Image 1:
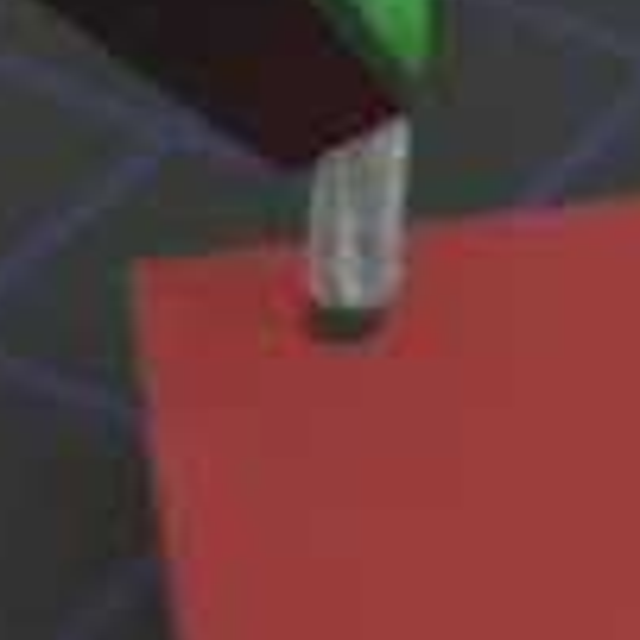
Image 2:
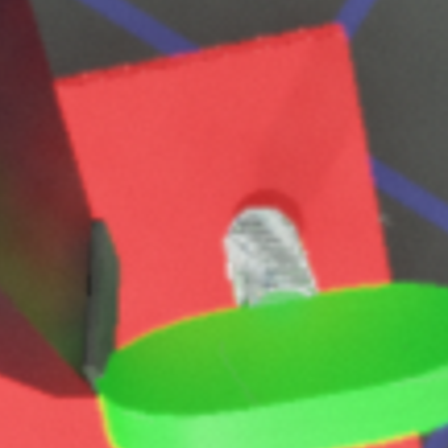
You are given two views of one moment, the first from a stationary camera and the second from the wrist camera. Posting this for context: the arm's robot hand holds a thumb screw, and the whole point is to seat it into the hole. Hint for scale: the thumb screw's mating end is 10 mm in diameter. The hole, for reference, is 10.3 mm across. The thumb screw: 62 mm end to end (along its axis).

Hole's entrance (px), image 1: [343, 318]
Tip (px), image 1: [352, 285]
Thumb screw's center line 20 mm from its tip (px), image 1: [361, 140]
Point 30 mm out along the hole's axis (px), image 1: [332, 116]
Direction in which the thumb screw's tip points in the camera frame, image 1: [-0.12, 0.89, 0.43]
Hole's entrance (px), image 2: [267, 225]
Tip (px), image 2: [261, 242]
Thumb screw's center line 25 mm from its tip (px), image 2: [278, 302]
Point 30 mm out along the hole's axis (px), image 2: [260, 273]
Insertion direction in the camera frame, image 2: [0.01, -0.32, 0.95]
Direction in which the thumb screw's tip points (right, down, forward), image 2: [-0.10, -0.40, 0.91]
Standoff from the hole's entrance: 5.5 mm
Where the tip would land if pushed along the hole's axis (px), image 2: [262, 234]
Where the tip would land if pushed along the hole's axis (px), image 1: [354, 322]

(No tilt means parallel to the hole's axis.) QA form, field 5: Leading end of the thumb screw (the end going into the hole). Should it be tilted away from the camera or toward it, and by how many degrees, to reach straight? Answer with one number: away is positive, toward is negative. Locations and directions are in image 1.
6°

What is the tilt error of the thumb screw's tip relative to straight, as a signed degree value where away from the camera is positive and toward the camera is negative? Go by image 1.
-6°

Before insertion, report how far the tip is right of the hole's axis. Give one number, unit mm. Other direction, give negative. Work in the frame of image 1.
1.2

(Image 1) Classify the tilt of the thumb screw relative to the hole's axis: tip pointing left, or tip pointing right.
Left

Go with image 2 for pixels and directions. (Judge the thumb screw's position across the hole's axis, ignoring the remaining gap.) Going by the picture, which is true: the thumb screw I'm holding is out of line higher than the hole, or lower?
lower

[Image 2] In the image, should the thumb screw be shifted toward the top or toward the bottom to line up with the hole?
Toward the top
